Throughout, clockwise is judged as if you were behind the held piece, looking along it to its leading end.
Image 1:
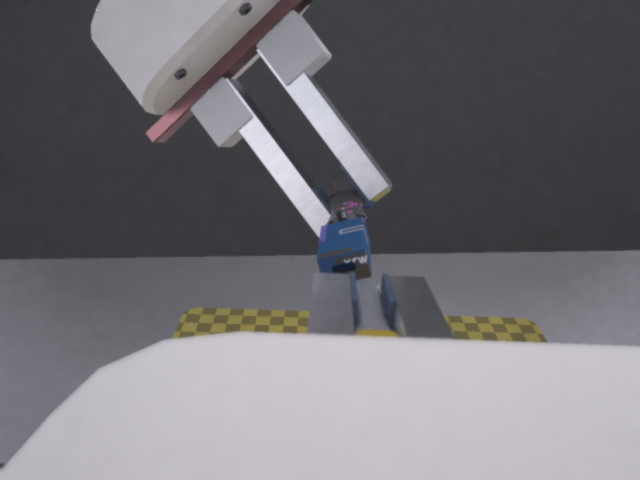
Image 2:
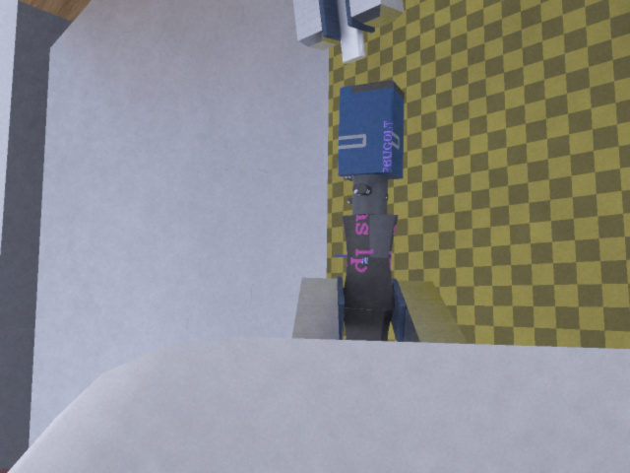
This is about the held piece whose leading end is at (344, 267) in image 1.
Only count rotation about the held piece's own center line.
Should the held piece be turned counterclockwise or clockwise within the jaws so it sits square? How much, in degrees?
25.2° clockwise
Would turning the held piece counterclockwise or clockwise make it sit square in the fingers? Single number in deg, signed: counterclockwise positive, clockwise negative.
-25.2
